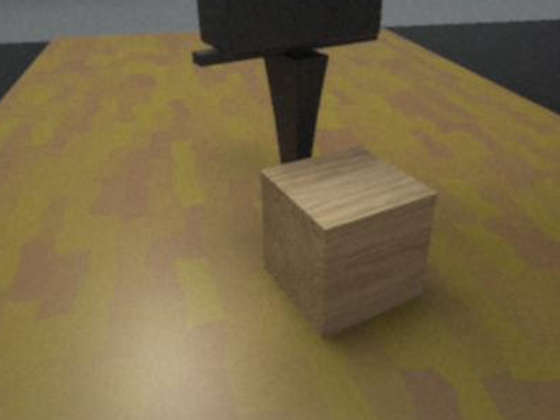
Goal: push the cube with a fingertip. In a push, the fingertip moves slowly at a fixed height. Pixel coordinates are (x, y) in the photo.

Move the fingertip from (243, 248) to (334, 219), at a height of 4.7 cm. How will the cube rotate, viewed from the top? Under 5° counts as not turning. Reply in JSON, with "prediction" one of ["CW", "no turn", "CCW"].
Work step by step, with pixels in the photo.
In the photo, it goes mostly right.
The center of mass is at (342, 234). Projected to the push's height, it's at (344, 203).
The push's line passes below the center of mass.
Pushing right, below the center of mass, turns it counterclockwise.
Answer: {"prediction": "CCW"}
